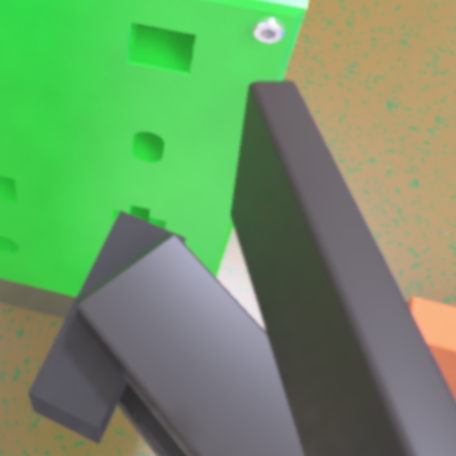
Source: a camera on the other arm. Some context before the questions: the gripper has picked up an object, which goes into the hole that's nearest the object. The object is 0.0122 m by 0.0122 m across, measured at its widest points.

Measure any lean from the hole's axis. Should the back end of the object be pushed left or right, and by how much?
Right, 11°
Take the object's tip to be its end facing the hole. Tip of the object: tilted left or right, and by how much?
Right by 11°
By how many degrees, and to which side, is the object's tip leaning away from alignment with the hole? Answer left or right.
11 degrees, right
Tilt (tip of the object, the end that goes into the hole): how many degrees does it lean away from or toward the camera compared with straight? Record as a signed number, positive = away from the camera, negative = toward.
-3°
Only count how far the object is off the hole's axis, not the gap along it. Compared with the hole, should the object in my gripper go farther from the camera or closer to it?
It should go farther from the camera.
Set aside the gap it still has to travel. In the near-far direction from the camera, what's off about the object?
It's too near the camera.
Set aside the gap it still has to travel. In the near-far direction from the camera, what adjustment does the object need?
Move it farther from the camera.
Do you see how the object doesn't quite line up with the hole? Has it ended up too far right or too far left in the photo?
It's ended up too far right.
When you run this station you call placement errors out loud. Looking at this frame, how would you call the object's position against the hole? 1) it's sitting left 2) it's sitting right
2
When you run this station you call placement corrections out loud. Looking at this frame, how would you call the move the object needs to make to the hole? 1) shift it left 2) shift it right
1
